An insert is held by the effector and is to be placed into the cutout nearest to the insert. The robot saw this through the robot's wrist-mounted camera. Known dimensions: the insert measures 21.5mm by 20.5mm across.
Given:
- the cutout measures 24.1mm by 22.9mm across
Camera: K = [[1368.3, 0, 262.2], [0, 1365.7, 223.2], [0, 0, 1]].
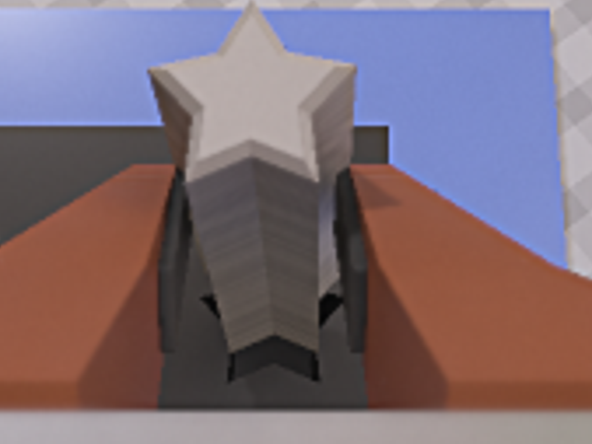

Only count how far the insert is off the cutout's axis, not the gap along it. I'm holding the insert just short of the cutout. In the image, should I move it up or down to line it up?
down
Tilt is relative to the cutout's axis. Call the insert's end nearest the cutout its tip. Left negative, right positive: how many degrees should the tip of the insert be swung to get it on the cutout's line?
-2°
